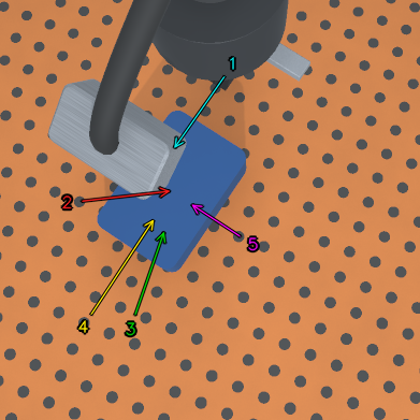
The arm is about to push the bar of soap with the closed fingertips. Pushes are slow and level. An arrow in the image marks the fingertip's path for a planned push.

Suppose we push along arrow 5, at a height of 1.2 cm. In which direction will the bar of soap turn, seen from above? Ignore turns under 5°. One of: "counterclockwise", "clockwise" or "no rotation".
no rotation
